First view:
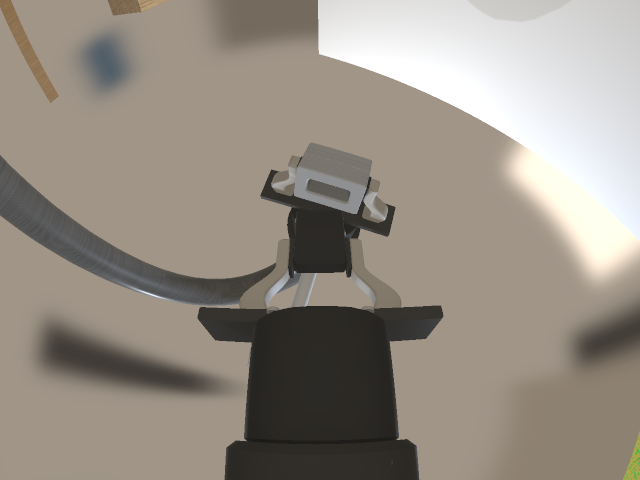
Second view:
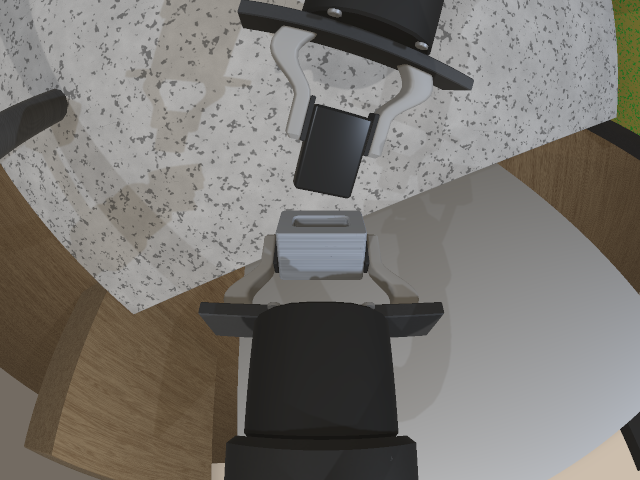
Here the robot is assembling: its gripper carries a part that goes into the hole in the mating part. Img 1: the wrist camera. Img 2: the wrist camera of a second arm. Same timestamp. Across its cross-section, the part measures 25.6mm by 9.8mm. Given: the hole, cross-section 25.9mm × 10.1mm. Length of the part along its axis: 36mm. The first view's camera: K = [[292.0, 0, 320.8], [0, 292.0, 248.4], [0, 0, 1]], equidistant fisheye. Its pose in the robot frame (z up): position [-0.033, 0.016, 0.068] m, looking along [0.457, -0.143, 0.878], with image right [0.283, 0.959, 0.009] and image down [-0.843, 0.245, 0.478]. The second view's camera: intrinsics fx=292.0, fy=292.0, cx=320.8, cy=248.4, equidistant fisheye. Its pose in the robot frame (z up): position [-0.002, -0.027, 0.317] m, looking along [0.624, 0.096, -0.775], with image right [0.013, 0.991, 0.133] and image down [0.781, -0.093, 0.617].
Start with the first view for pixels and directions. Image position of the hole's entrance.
(327, 191)
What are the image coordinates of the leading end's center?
(319, 215)
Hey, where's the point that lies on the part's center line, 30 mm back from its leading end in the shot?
(320, 257)
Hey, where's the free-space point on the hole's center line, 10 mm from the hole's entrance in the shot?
(323, 203)
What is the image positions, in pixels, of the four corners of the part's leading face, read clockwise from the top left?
(298, 210), (340, 210), (340, 219), (299, 220)
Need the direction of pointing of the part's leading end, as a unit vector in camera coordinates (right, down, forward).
[-0.01, -0.78, 0.63]
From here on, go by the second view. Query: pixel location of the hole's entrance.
(321, 220)
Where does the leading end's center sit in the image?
(321, 191)
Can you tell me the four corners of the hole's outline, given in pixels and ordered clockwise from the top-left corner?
(295, 216), (347, 216), (349, 225), (293, 225)
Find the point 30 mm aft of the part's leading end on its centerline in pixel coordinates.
(338, 125)
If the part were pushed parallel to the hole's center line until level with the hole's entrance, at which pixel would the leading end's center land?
(321, 224)
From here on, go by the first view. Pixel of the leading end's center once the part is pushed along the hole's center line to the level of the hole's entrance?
(326, 195)
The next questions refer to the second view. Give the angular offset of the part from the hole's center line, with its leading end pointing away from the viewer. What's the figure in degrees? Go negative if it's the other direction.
-6.4
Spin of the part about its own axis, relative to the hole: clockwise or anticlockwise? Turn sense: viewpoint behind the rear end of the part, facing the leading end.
Anticlockwise
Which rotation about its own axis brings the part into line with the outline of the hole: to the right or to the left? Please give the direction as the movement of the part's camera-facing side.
Left
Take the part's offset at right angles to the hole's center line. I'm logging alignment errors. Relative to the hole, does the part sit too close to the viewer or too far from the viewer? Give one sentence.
It sits too close to the viewer.
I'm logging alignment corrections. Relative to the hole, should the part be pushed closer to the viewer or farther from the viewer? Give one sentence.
It should be pushed farther from the viewer.
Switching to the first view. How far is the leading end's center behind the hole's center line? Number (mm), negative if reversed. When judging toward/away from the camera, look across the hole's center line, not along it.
3.4
